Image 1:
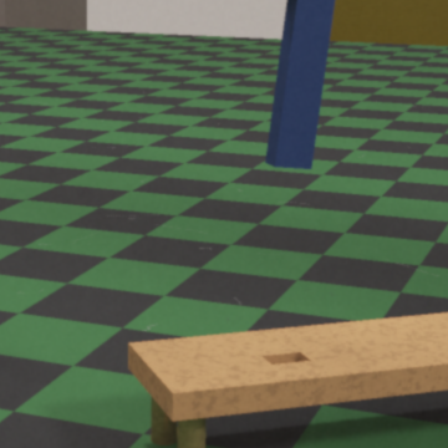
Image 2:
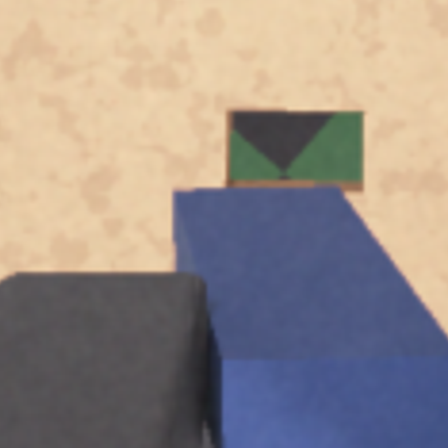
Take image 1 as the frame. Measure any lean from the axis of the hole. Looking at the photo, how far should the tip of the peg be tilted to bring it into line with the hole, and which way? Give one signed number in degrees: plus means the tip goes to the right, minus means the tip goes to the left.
6°
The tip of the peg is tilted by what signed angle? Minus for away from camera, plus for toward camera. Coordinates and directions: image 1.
+3°
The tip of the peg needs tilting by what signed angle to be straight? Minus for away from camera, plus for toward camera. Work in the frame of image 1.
-3°
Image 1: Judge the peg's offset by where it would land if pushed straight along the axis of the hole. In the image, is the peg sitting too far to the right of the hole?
No
